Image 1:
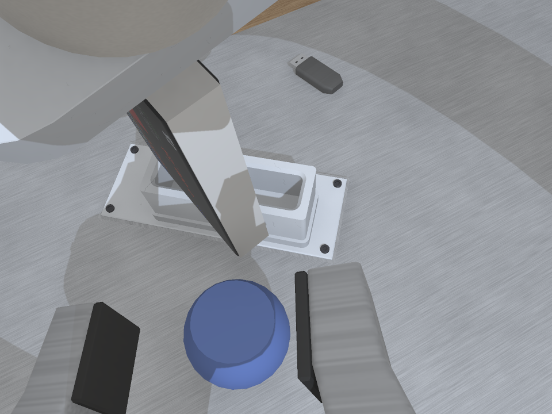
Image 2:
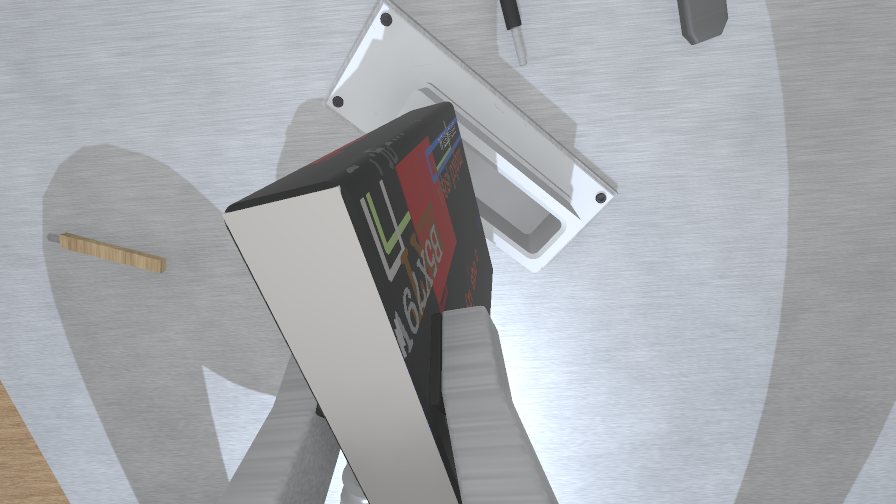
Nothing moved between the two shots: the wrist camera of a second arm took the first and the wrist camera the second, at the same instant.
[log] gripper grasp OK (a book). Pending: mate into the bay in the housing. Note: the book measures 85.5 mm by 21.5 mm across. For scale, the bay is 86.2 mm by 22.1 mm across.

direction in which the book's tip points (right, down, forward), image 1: [0.10, 0.40, 0.91]

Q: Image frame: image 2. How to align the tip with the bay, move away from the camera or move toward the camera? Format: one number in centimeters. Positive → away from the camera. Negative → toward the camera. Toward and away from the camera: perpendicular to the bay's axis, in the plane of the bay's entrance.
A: -0.6

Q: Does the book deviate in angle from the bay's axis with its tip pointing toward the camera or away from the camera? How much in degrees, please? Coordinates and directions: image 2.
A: 1° toward
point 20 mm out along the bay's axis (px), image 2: (480, 201)
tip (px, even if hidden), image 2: (453, 198)
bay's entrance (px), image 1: (227, 178)
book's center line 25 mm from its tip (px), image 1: (198, 172)

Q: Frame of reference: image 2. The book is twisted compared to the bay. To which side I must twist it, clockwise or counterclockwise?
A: Counterclockwise

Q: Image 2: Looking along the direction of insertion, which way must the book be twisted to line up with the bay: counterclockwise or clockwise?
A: counterclockwise
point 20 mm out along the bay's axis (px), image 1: (221, 160)
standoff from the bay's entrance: 0.1 cm
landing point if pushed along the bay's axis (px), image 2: (453, 198)
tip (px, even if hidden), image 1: (209, 193)

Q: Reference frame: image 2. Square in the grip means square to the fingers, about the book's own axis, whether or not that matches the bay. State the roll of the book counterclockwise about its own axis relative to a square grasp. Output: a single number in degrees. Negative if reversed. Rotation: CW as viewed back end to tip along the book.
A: -1
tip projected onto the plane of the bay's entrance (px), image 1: (209, 193)
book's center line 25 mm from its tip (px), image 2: (445, 217)
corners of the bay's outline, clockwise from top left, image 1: (164, 151), (303, 174), (296, 208), (152, 182)
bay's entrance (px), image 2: (480, 189)

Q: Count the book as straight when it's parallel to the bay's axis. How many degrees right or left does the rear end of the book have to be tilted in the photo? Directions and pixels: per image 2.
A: 3° right.

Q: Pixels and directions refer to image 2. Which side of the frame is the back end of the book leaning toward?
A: Left

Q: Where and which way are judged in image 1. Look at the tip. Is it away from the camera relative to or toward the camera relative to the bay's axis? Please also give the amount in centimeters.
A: 0.6 cm toward

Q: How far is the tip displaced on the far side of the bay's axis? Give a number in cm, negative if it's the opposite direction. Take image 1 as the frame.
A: -0.6
